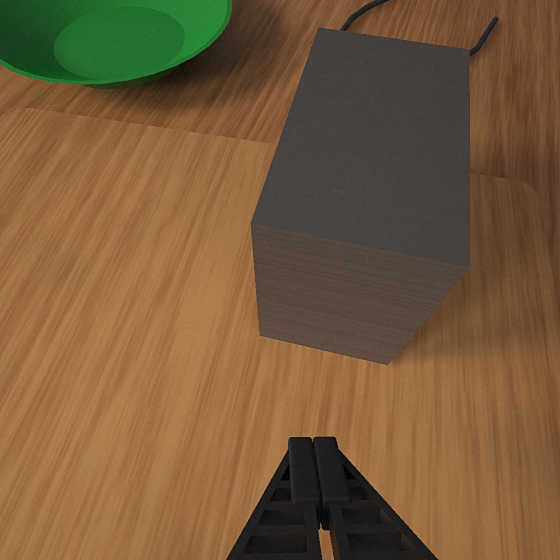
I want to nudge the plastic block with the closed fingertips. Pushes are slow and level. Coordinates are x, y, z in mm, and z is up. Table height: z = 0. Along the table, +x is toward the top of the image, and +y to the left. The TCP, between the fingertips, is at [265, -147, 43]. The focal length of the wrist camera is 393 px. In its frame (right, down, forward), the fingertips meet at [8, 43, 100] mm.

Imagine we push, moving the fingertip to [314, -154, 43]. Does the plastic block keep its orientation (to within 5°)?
Yes
